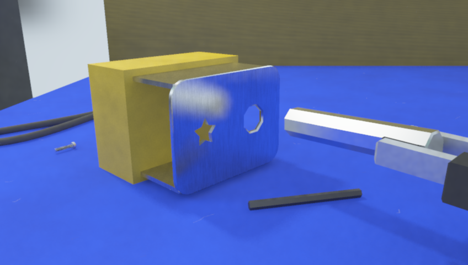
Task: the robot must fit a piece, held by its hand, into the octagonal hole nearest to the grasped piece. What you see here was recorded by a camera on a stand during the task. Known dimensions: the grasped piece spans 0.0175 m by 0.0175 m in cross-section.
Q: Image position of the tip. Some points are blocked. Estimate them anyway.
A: (293, 121)

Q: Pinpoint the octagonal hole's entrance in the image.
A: (253, 118)

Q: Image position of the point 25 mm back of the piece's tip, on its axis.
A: (324, 127)

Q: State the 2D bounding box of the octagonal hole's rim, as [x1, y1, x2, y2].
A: [244, 105, 262, 131]

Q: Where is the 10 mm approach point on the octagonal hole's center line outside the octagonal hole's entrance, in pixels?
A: (264, 121)

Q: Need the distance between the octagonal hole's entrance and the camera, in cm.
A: 29.1 cm

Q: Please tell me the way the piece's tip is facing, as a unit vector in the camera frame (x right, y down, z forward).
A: [-0.64, -0.17, 0.75]

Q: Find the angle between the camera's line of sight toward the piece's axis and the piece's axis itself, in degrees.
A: 49

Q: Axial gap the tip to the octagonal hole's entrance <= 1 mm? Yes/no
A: No

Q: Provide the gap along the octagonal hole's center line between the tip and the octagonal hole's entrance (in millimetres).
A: 33.9

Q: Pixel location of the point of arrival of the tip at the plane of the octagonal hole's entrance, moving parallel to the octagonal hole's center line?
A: (253, 112)

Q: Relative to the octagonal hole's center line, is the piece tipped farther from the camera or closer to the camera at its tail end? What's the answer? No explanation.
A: Closer

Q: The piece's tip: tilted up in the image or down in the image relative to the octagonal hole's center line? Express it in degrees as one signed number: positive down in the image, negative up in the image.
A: 1

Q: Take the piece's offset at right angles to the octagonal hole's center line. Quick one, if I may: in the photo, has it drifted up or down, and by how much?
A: Up, 4.0 mm
